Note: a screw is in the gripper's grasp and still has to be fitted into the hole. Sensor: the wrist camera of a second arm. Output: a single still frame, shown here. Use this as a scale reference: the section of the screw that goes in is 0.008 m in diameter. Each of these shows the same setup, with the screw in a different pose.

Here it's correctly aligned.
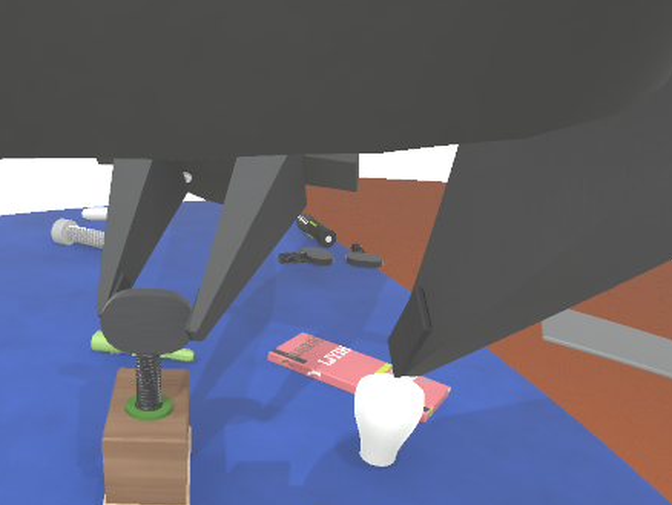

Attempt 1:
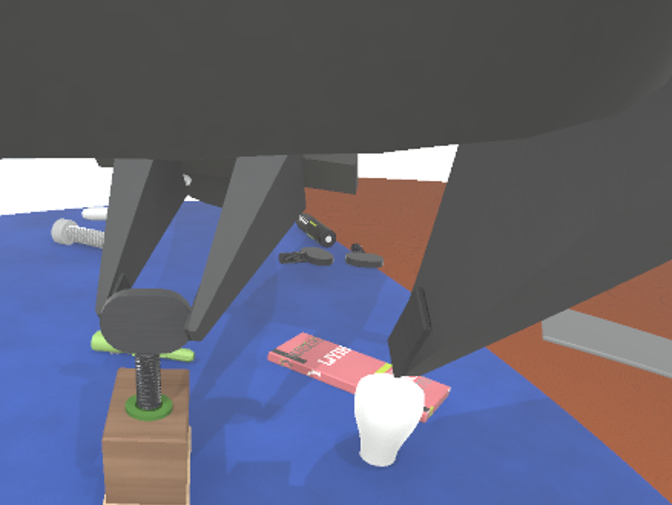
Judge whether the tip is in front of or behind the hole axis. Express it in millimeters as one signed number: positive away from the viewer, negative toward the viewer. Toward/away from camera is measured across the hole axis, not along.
0.1
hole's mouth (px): [148, 404]

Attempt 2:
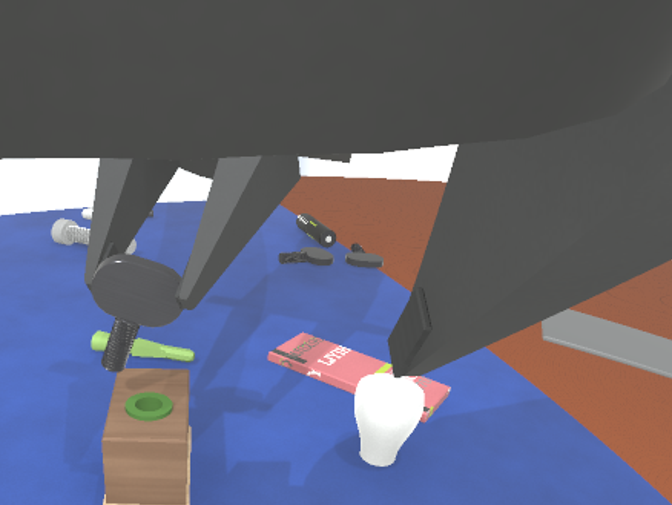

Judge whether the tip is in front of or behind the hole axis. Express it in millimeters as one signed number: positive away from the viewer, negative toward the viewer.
5.8
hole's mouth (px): [148, 404]

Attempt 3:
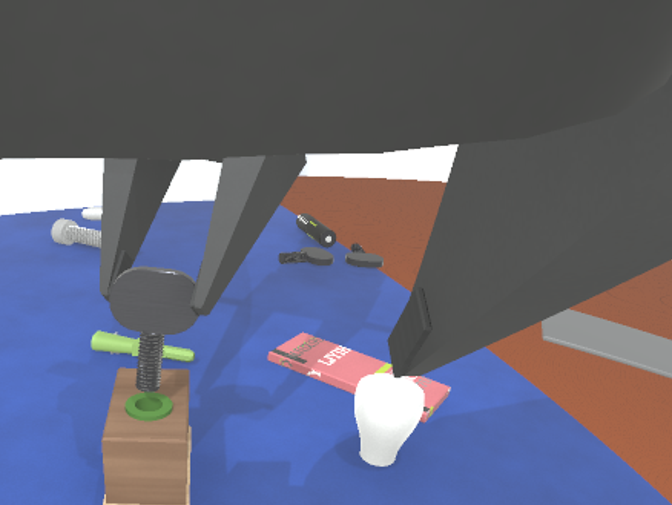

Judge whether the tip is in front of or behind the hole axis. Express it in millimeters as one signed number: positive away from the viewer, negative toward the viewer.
1.4
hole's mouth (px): [148, 404]

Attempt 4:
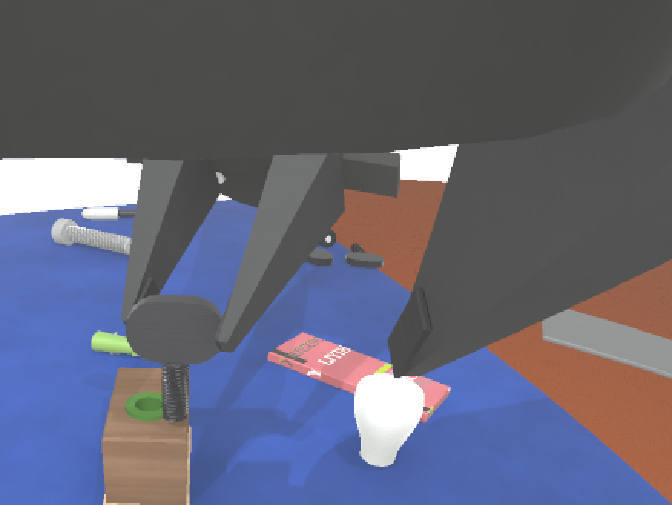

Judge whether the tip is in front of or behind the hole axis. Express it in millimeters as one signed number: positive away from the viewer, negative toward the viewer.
-10.4
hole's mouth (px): [148, 404]

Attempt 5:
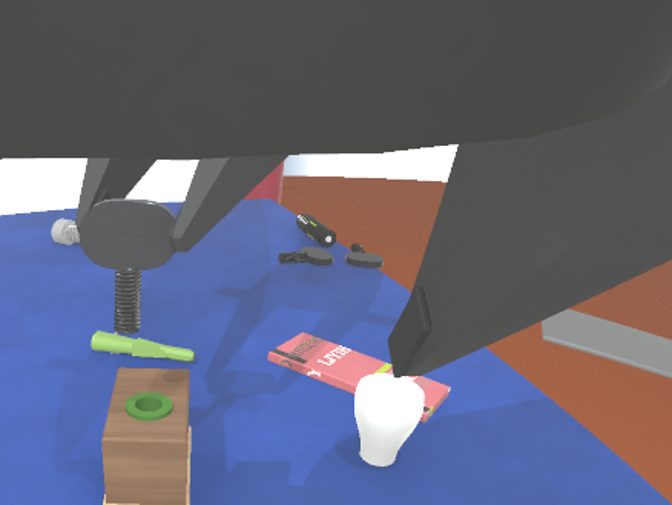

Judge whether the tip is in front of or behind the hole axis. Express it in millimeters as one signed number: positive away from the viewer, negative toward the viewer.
-3.3
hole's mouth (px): [148, 404]

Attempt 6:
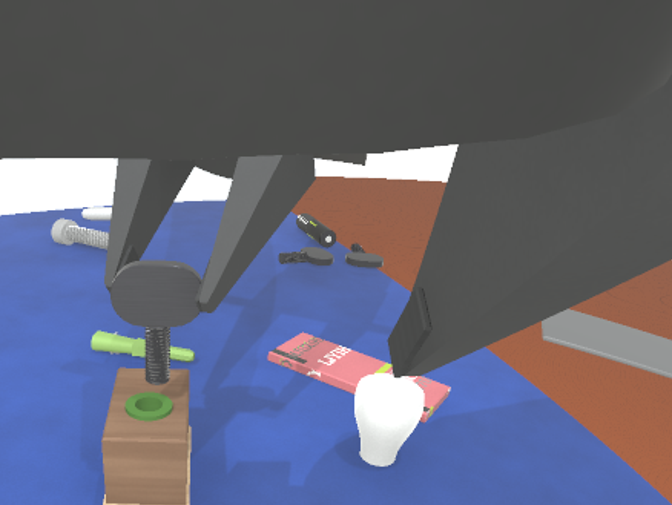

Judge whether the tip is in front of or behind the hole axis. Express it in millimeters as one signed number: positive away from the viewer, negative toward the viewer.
1.6
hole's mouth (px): [148, 404]

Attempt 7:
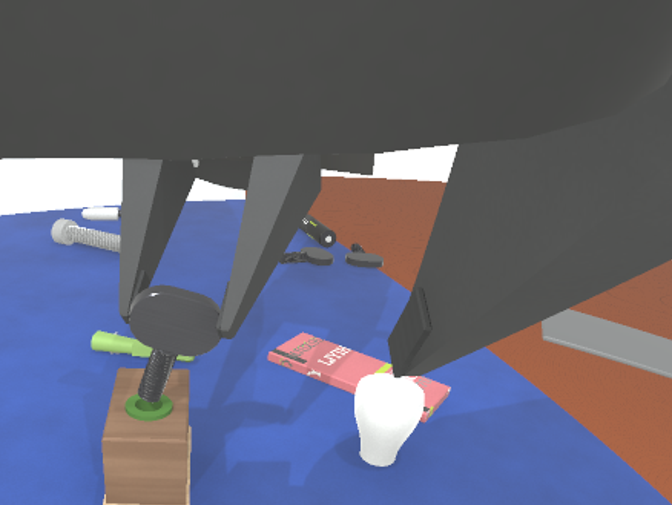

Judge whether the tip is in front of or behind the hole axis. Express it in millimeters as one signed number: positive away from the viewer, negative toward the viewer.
-0.2
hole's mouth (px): [148, 404]
